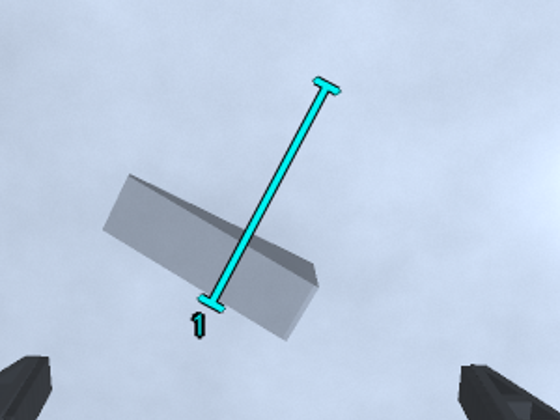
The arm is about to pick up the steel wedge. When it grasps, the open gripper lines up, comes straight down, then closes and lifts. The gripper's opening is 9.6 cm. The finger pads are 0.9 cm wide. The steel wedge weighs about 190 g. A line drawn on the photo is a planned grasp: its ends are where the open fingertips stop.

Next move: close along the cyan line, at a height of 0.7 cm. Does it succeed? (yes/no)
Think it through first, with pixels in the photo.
Open fingertips: [211, 303] and [326, 85]
Way in: clear.
The fingers overlap it by 0.8 cm from their tips.
Width at the pads: 2.4 cm
Once gripped, the pads press on it head-on.
Weight: about 190 g
Center of mass: [230, 263], 0.1 cm horizontally from the middle of where it's gripped
The pads can hold that.
Answer: yes
